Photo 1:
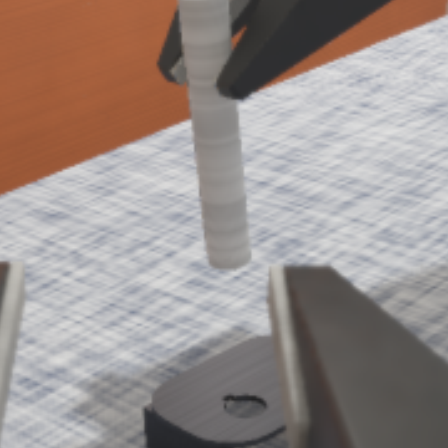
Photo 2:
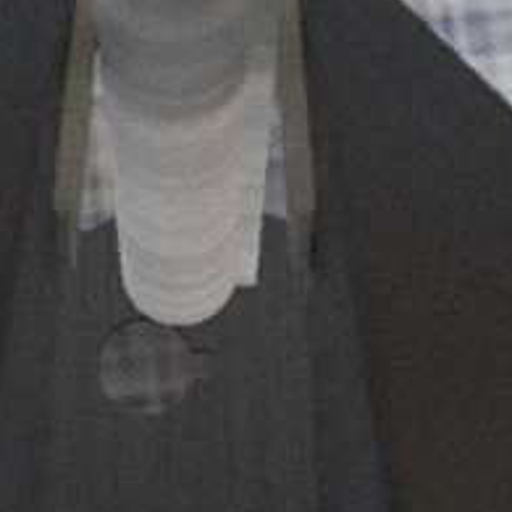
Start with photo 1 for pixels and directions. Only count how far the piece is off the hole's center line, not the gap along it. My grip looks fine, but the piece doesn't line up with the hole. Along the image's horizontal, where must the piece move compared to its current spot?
To the right of it.
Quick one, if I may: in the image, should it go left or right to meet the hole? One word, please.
right
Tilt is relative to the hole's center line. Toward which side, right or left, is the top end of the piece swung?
left
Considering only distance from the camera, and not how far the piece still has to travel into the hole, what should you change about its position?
Move it closer to the camera
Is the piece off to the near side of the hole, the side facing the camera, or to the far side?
far
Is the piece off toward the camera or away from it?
away
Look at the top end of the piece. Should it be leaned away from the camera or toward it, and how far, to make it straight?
Away from the camera, 4 degrees
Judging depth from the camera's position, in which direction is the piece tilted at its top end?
Toward the camera's position
